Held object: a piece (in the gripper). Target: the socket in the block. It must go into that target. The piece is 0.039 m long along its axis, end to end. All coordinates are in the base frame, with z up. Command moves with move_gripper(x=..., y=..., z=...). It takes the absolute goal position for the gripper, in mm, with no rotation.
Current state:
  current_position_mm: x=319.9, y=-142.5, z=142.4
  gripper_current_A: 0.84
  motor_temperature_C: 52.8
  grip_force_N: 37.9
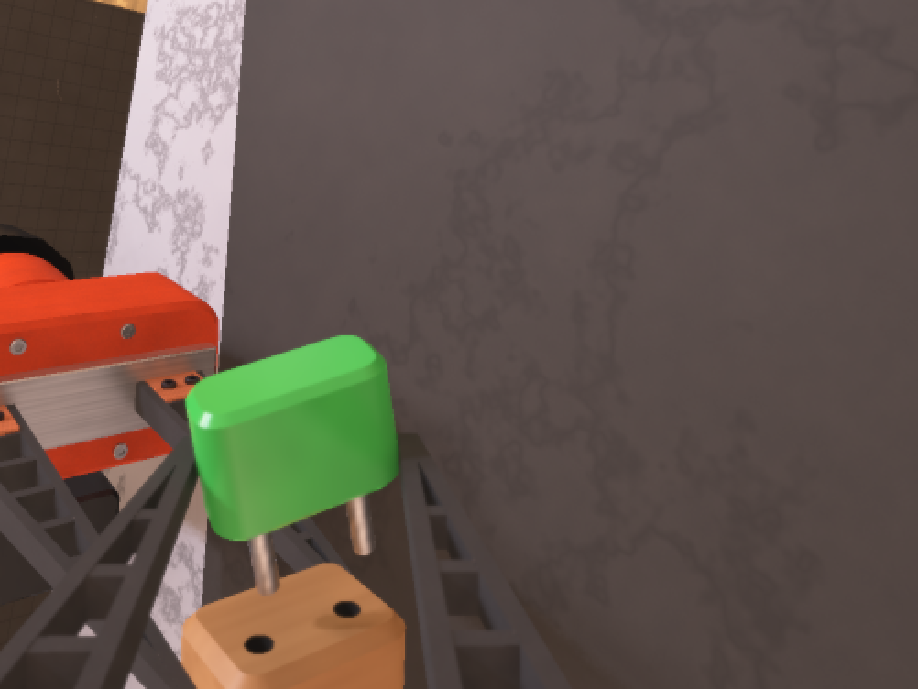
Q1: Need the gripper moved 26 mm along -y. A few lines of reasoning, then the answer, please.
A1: Now at x=319.9, y=-142.5, z=142.4
Move by x=0.0, y=-26.0, z=0.0
x: 319.9 + 0.0 = 319.9
y: -142.5 - 26.0 = -168.5
z: 142.4 + 0.0 = 142.4
Final answer: move_gripper(x=319.9, y=-168.5, z=142.4)
